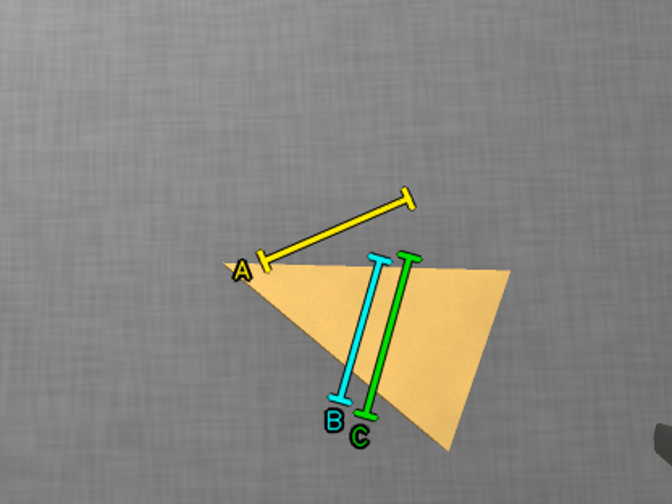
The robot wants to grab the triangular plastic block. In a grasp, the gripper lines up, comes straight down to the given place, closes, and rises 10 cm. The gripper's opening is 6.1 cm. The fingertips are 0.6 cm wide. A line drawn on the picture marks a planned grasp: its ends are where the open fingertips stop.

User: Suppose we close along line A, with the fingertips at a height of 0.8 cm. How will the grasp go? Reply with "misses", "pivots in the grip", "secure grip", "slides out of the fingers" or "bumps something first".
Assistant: bumps something first
